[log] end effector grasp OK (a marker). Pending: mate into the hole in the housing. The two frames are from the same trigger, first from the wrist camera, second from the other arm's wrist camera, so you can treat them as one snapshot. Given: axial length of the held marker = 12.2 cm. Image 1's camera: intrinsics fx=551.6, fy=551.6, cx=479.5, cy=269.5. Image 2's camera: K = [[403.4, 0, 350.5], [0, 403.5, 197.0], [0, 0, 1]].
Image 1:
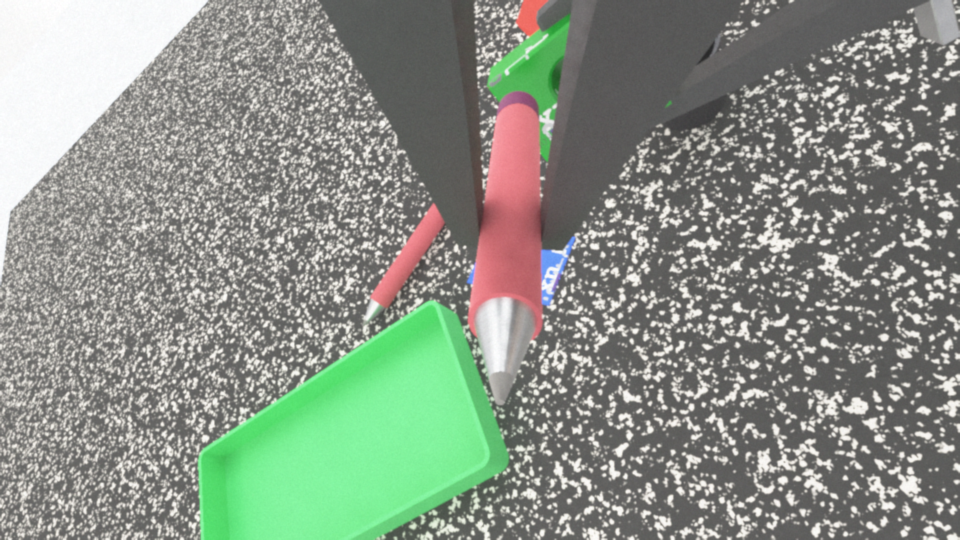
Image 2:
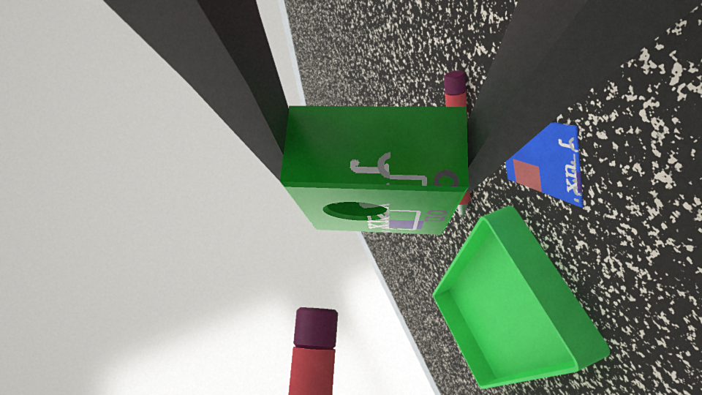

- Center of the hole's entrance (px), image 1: [576, 80]
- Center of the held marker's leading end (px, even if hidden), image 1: [518, 110]
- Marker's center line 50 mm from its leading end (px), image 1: [513, 182]
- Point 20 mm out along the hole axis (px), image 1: [580, 99]
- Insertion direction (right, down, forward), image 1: [0.08, -0.61, 0.79]
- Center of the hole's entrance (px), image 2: [356, 211]
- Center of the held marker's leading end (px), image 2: [317, 308]
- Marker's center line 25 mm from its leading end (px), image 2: [310, 391]
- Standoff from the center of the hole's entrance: 28.9 mm
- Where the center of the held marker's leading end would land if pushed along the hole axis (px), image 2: [324, 223]
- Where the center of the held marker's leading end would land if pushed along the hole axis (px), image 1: [520, 81]
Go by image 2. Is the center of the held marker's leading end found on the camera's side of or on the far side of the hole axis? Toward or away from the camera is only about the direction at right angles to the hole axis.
Far side
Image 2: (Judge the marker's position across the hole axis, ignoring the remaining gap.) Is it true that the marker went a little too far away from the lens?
Yes
